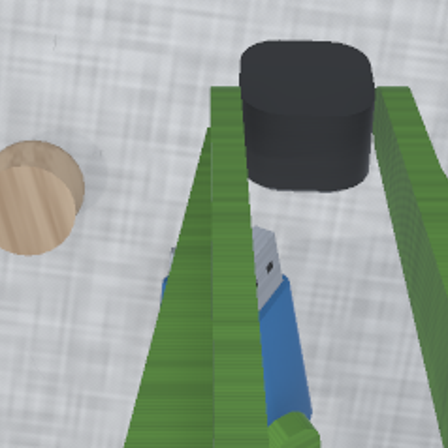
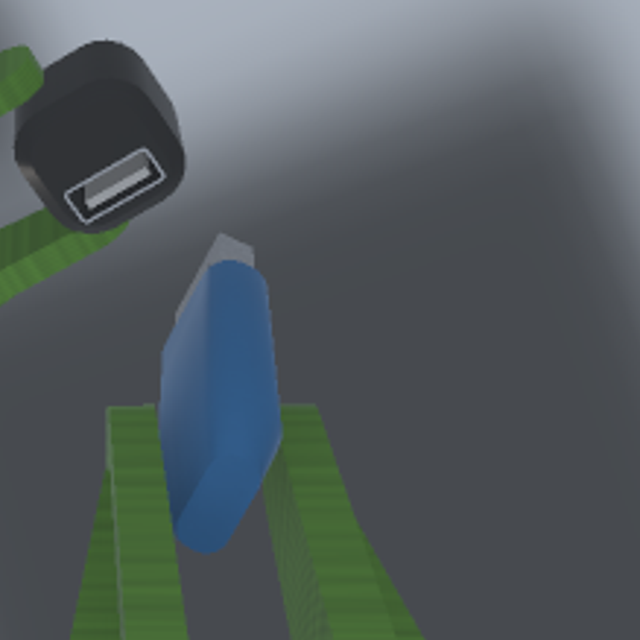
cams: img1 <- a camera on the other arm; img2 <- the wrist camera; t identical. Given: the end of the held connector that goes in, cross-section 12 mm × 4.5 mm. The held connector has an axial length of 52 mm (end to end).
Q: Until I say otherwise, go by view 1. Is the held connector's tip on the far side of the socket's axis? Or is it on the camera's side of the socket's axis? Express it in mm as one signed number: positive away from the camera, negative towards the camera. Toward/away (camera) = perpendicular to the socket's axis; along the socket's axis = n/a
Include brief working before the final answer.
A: View 1: tip at [247, 248], socket at [278, 158]
View 2: tip at [213, 281], socket at [114, 185]
Let g be the gap along the axis, d the offset away from view 1's camera, and s the offset to the right in view 1
s ≈ -4.8 mm
In view 1 it looks 16.3 mm out along the axis: 0.78 g - 0.62 d - 0.01 s = 16.3
In view 2 it looks 10.4 mm across the axis (right is positive): 0.89 d - 0.46 s = 10.4
Solving: g = 28.2 mm, d = 9.2 mm
So: 9.2
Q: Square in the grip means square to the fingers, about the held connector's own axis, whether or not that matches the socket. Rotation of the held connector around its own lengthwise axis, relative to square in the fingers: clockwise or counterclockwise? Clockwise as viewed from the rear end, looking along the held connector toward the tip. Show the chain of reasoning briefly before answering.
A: Across its tip, its midline runs from [236, 245] to [257, 252]
Square in the fingers, that would run from [240, 242] to [253, 255]
So it's rolled about 25° clockwise
So: clockwise
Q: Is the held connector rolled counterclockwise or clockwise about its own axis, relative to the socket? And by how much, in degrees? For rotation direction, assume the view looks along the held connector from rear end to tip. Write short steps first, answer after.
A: Across its tip, its midline runs from [236, 245] to [257, 252]
Matched to the socket, that would run from [234, 249] to [259, 247]
So it's rolled about 32° counterclockwise
So: 32 degrees counterclockwise
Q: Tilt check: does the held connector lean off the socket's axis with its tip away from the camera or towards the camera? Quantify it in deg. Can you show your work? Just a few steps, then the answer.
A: Tip at [247, 248]
30 mm back along its center line: [270, 368]
If it were straight, that would be at [243, 367]
The difference has a component of 0.9 px towards the camera
At about 4.26 px/mm, that's 0.9 / 4.26 = 0.2 mm
Its rear end leans asin(0.2 / 30) = 0° that way
So: 0 degrees
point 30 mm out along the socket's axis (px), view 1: [272, 297]
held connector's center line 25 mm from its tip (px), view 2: [215, 371]
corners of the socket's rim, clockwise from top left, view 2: [66, 194], [144, 149], [163, 177], [85, 221]
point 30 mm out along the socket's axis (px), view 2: [127, 299]
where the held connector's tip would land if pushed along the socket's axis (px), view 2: [191, 177]
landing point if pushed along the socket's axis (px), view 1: [250, 122]
